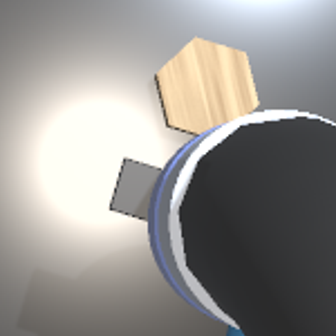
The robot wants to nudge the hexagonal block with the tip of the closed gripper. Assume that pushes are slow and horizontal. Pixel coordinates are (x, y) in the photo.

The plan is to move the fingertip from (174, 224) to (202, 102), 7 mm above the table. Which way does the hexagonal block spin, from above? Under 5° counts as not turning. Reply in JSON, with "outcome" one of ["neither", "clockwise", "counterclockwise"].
{"outcome": "neither"}

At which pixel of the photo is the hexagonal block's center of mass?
(206, 89)

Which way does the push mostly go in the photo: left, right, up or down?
up
